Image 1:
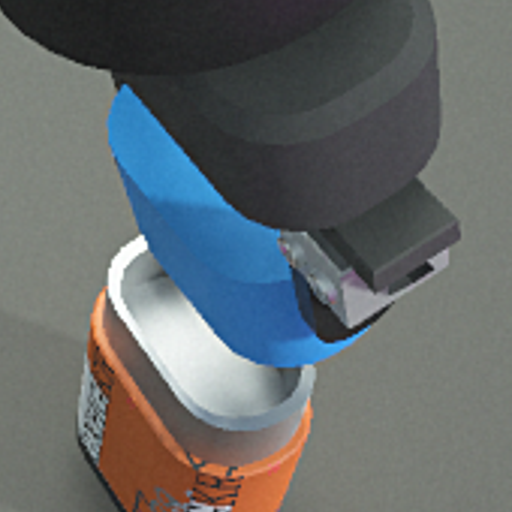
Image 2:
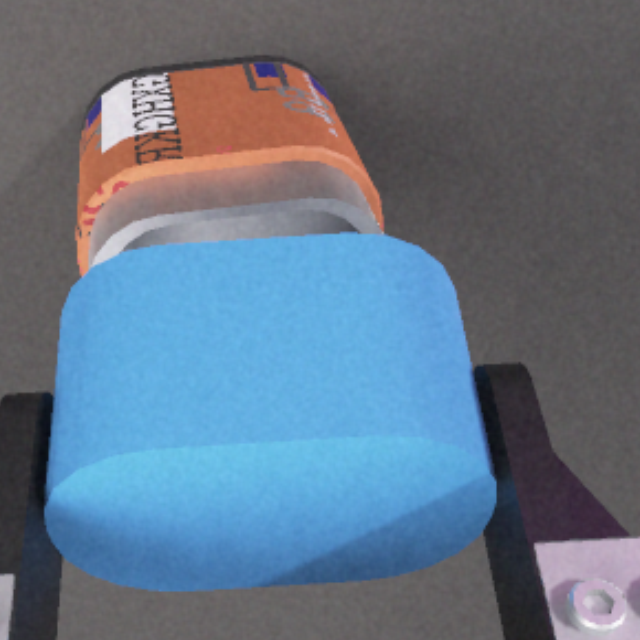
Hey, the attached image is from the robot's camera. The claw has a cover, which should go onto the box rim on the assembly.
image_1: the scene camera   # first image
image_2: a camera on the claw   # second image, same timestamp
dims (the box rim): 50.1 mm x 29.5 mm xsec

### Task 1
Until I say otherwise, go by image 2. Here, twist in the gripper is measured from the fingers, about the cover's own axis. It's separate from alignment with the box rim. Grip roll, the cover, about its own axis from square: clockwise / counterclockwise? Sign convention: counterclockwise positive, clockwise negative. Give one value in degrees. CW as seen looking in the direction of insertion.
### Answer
0.0

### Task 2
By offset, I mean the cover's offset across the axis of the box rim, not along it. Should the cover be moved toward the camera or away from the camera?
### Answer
away from the camera

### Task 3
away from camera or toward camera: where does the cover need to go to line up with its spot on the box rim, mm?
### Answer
away from camera, 6.9 mm

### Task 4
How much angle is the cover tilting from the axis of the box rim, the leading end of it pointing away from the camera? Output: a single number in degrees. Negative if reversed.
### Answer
-14.9

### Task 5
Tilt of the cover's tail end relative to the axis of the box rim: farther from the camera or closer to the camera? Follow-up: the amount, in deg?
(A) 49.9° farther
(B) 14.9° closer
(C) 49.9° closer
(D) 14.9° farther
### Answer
D

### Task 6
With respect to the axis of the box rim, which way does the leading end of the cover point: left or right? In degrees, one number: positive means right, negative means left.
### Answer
+7.0
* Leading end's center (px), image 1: x=258, y=246
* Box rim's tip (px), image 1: x=209, y=324
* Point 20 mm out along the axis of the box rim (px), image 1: x=223, y=269
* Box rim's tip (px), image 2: x=241, y=291
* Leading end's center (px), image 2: x=259, y=330
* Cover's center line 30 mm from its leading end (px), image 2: x=270, y=510
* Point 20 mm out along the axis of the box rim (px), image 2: x=255, y=357
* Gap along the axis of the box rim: 23.8 mm
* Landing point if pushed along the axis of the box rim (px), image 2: x=241, y=251
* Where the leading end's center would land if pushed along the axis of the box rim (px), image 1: x=239, y=313

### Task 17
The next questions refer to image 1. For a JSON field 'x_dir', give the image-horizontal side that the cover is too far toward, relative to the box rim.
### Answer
right
